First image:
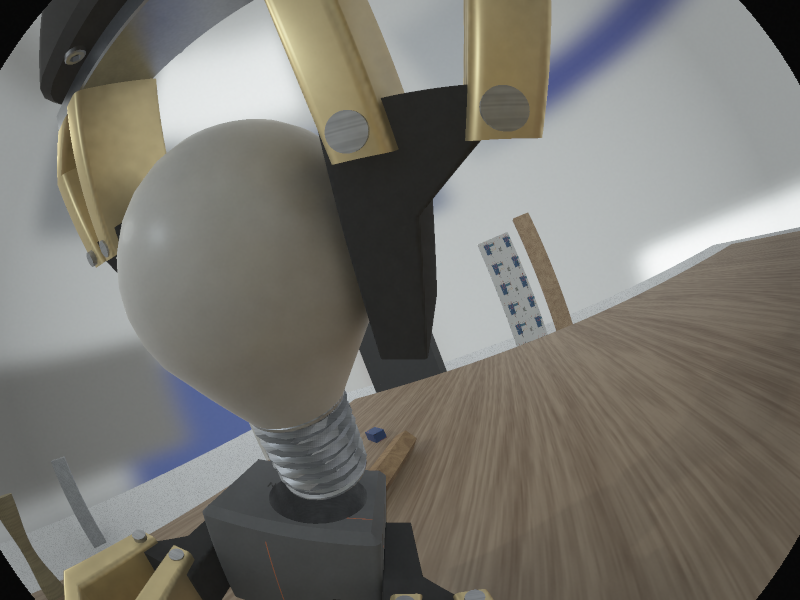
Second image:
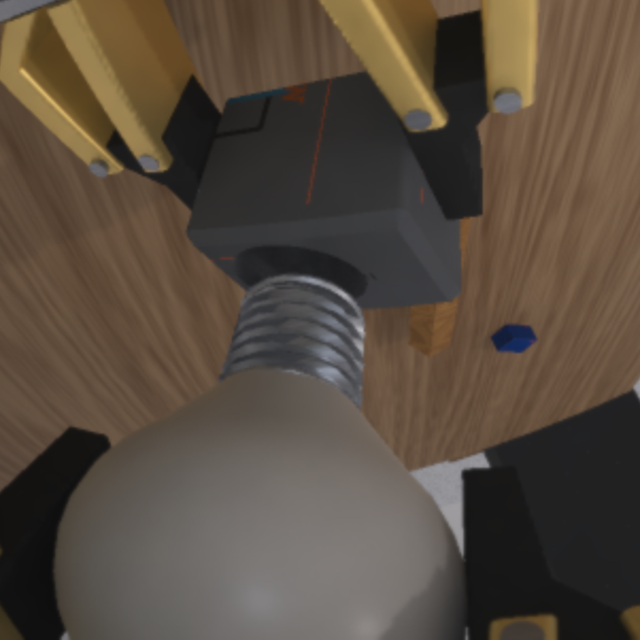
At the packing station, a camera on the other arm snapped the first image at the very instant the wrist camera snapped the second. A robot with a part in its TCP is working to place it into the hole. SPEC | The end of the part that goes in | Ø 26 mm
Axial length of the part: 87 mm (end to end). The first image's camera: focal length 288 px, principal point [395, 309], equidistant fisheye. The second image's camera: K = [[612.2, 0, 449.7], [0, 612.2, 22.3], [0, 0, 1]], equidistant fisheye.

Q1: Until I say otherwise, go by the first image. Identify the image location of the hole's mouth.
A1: [317, 494]
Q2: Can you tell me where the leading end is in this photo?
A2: [325, 467]
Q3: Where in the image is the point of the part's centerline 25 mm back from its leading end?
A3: [294, 398]
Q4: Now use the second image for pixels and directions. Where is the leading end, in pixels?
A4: [303, 316]
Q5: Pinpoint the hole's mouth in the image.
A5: [299, 278]
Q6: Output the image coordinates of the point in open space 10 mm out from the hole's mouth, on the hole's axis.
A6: [292, 323]
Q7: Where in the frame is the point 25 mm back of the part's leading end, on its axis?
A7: [287, 412]
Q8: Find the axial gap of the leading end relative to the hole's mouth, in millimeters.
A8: 6
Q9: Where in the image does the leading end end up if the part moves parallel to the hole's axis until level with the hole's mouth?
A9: [307, 290]
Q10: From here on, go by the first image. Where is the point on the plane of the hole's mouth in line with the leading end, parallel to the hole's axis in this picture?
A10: [326, 485]
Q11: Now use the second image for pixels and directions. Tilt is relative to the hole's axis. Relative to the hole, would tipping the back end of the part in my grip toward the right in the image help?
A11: Yes
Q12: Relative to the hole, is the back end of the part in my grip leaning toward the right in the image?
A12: No
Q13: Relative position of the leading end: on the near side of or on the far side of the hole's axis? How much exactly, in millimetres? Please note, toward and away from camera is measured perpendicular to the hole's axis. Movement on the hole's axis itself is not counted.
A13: 6 mm to the far side
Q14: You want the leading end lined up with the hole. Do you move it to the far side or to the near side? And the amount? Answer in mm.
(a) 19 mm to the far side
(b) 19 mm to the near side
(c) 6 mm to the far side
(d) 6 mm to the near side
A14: d
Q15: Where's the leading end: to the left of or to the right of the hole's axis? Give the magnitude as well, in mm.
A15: 2 mm right
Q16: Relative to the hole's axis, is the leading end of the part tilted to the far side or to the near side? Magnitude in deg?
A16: 23.3° to the far side
